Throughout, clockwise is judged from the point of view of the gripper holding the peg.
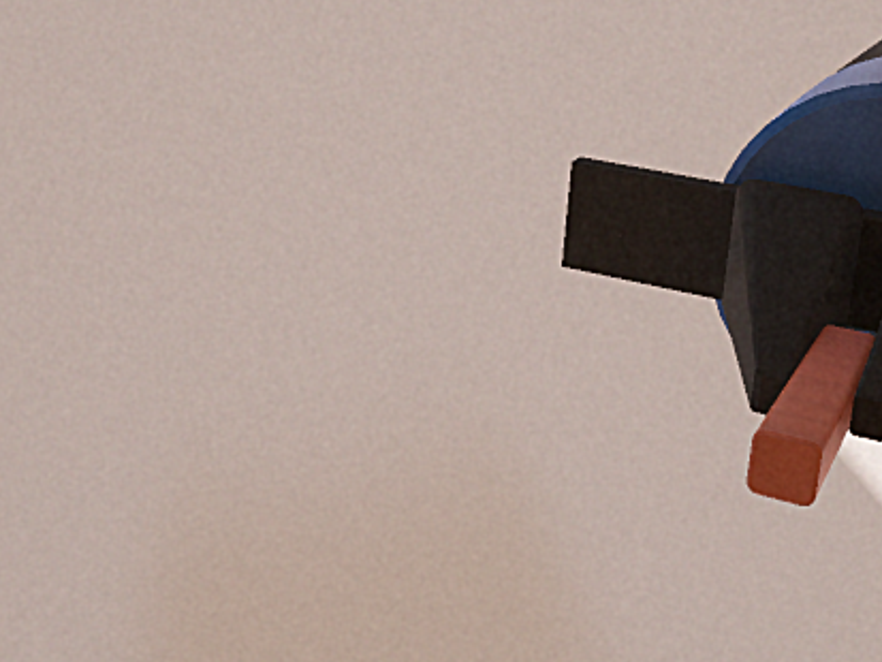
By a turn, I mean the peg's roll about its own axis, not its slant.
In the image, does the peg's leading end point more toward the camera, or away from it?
Toward
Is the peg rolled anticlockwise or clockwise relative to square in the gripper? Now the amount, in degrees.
0°
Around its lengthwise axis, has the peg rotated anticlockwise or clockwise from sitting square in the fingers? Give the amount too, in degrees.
0°
